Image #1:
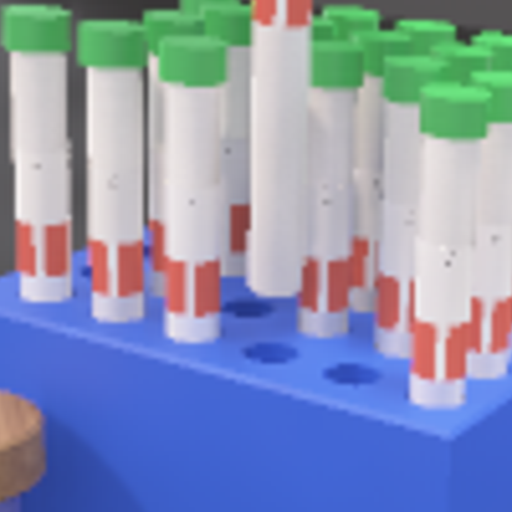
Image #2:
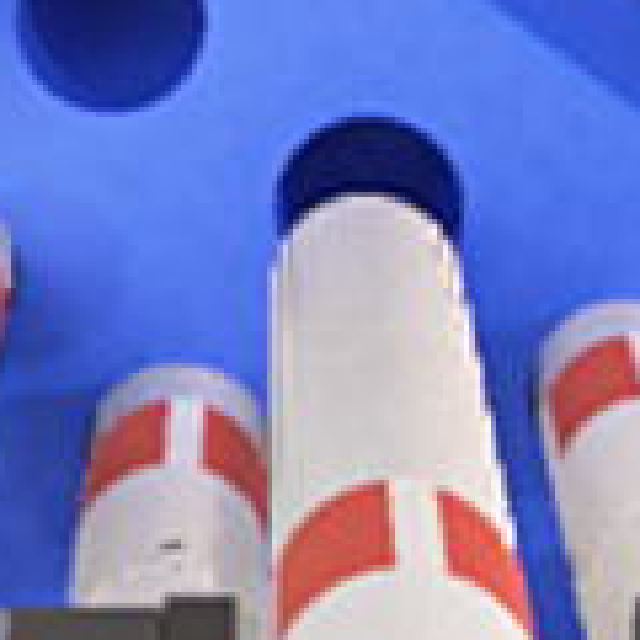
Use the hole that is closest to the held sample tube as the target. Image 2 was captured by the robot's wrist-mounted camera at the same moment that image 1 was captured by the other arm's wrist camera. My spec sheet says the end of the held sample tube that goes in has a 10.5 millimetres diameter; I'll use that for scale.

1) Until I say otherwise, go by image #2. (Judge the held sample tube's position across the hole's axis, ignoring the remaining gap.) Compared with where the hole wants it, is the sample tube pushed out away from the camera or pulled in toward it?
Pushed out

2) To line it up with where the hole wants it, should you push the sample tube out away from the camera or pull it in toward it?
Pull in

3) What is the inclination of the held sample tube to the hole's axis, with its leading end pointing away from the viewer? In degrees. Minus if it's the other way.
3

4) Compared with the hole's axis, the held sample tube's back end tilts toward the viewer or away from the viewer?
Toward

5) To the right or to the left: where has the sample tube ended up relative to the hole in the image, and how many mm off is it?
To the left, 1 mm
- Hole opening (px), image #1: [271, 352]
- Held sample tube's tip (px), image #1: [275, 288]
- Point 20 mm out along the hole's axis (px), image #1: [273, 258]
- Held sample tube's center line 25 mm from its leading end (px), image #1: [278, 167]
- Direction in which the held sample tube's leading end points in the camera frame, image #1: [-0.11, 0.90, 0.42]
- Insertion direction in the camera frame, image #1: [-0.10, 0.92, 0.38]
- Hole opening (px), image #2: [368, 207]
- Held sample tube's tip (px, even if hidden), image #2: [365, 285]
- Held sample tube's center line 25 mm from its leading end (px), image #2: [377, 413]
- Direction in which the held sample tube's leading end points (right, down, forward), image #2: [0.01, -0.08, 1.00]
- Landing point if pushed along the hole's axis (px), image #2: [359, 219]
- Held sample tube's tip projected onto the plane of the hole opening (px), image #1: [274, 351]
